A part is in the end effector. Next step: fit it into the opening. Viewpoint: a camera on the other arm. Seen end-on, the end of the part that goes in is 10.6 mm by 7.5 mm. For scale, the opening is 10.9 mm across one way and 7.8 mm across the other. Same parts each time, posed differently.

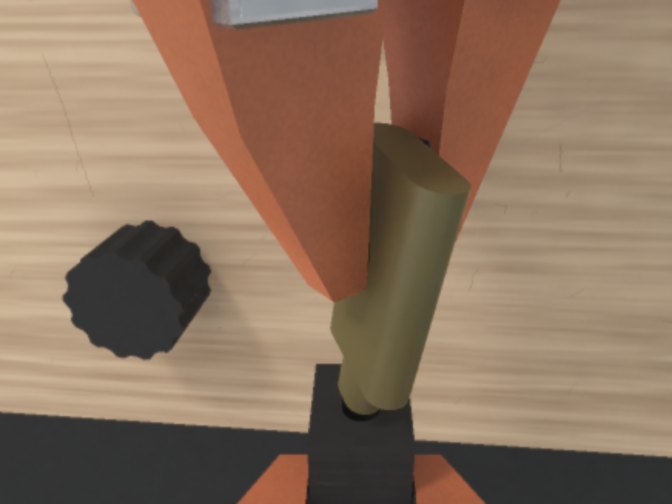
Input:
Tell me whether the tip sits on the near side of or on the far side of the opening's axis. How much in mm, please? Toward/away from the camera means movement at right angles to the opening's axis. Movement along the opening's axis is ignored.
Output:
near side, 3.7 mm

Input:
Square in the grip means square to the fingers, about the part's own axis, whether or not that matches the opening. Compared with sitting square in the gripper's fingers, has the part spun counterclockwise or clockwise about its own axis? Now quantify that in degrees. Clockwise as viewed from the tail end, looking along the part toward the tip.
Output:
clockwise, 17.4°

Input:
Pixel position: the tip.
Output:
(359, 394)

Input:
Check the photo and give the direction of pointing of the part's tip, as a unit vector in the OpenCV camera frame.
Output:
[-0.14, 0.82, 0.56]

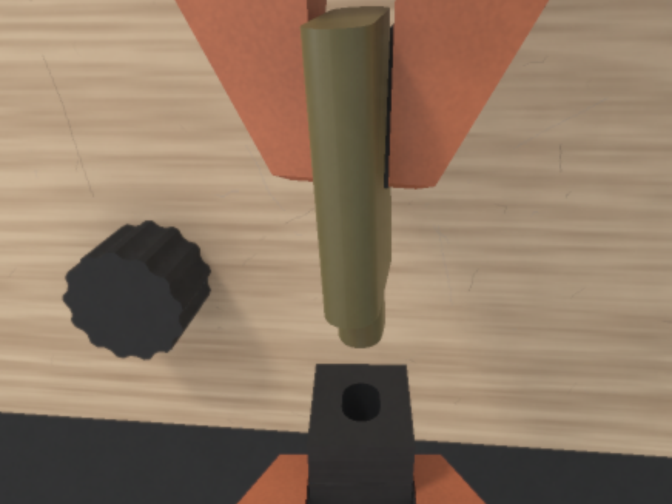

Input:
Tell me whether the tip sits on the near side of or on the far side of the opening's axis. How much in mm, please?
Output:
near side, 6.5 mm

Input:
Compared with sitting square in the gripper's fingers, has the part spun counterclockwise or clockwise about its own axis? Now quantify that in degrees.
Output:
0.0°

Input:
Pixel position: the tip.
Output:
(362, 329)

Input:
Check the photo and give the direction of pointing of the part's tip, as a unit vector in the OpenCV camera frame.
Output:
[0.04, 0.86, 0.51]

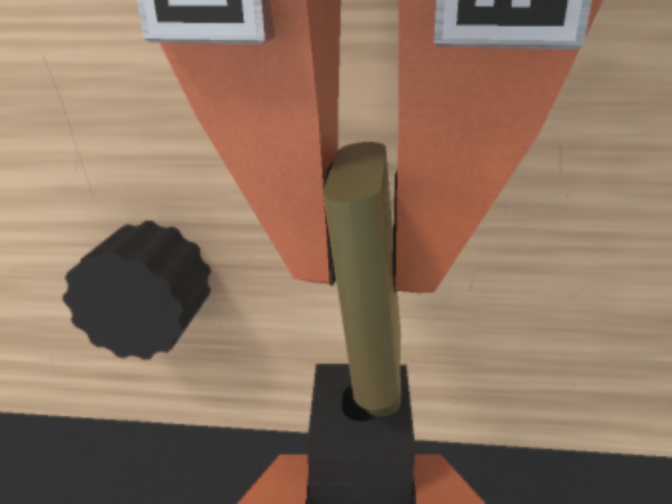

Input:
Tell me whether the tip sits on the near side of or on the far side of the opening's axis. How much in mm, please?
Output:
far side, 0.3 mm

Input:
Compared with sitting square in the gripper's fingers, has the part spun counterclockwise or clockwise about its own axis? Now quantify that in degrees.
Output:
counterclockwise, 6.7°

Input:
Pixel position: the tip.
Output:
(382, 397)

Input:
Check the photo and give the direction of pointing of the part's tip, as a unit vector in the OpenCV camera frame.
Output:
[0.11, 0.85, 0.52]

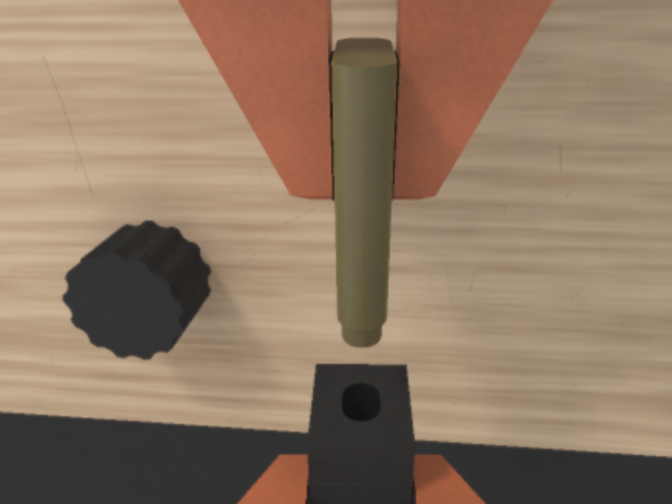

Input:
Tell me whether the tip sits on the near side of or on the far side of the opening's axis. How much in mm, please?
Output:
0.0 mm

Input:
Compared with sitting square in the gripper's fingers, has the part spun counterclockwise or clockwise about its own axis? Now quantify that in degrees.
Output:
0.0°

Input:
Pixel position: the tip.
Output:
(361, 330)

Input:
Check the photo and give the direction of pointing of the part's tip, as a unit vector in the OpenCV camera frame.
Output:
[0.00, 0.86, 0.51]

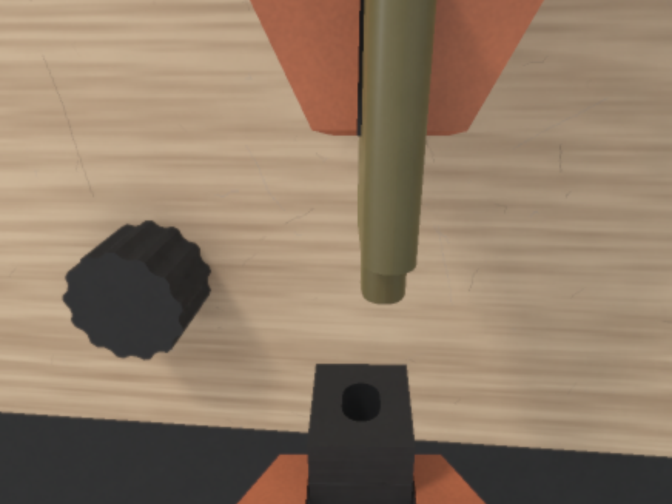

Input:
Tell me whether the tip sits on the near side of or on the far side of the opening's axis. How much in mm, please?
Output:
near side, 2.6 mm

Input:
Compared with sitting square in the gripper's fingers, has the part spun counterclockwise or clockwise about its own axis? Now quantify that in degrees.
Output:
0.0°

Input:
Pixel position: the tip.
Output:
(382, 289)

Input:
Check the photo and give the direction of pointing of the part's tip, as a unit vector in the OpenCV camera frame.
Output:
[-0.01, 0.89, 0.46]

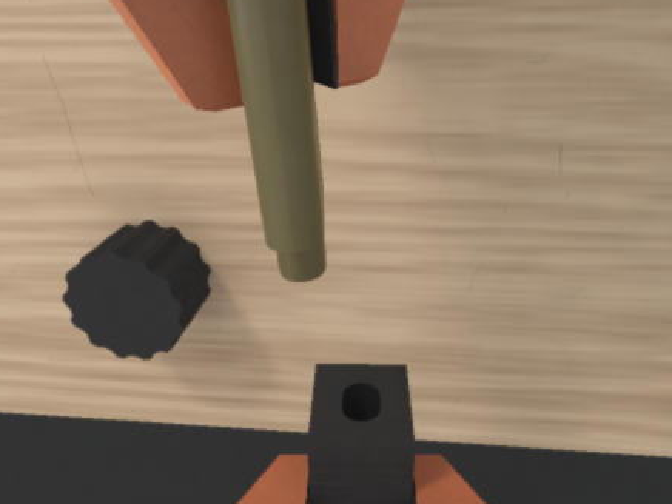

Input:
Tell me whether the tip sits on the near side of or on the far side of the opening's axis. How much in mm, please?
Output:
near side, 5.2 mm

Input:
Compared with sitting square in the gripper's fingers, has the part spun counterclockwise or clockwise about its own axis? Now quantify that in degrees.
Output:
clockwise, 27.7°

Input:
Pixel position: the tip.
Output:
(303, 265)

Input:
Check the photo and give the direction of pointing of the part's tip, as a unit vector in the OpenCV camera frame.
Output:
[0.06, 0.85, 0.52]

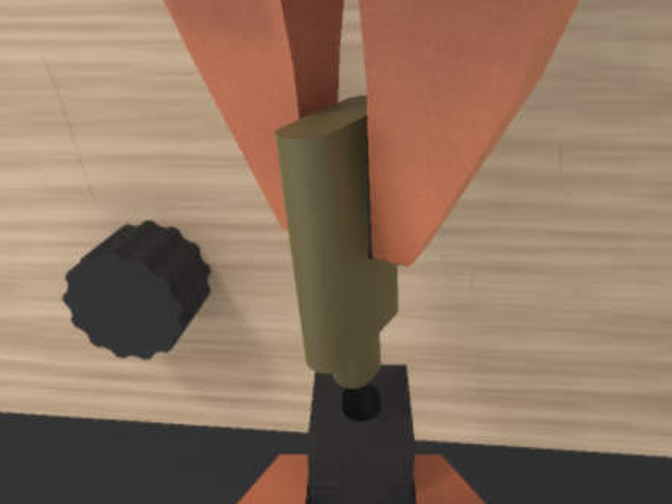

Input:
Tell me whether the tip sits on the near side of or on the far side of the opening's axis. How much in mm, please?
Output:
near side, 1.4 mm

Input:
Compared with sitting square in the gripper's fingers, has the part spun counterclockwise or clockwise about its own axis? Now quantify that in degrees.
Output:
clockwise, 1.8°

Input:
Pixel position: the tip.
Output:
(357, 370)

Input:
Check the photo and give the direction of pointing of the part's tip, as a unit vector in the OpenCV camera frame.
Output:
[0.06, 0.86, 0.51]
